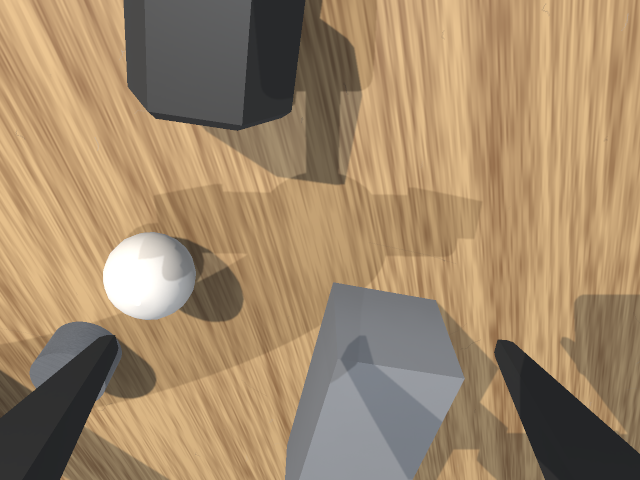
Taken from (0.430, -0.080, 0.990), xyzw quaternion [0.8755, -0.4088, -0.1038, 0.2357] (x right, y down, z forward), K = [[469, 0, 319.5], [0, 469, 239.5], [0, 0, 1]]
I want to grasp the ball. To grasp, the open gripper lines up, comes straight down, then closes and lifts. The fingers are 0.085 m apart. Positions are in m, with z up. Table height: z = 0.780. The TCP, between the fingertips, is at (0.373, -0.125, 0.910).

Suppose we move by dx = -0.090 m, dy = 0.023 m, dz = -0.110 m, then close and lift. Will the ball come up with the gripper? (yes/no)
yes
